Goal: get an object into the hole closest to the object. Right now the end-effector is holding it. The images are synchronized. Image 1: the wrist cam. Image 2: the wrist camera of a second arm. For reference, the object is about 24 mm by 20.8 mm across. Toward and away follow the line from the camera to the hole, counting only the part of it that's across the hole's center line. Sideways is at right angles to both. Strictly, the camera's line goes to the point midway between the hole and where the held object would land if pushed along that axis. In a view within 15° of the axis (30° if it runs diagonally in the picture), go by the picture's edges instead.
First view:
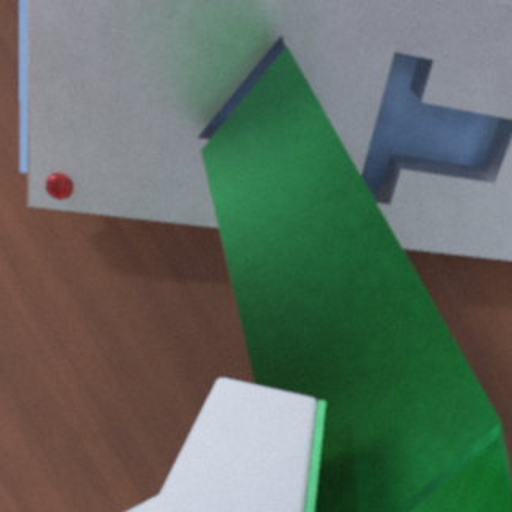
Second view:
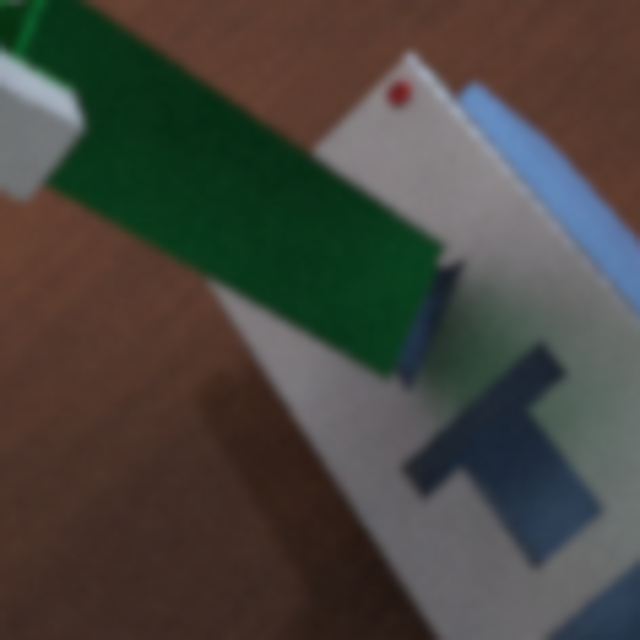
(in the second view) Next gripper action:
It's lined up and straight, so push it straight in.
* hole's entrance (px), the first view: (267, 112)
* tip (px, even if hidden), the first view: (271, 122)
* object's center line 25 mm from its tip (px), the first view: (297, 183)
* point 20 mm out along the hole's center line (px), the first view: (286, 156)
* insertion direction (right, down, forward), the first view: [-0.25, -0.63, 0.73]
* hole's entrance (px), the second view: (404, 317)
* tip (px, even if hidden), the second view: (386, 306)
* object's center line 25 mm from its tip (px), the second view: (298, 251)
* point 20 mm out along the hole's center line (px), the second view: (336, 275)
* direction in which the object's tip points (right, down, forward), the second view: [0.70, 0.29, 0.66]
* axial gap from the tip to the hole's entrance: 5.4 mm
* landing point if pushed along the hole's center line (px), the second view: (404, 317)
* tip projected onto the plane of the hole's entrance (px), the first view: (267, 111)
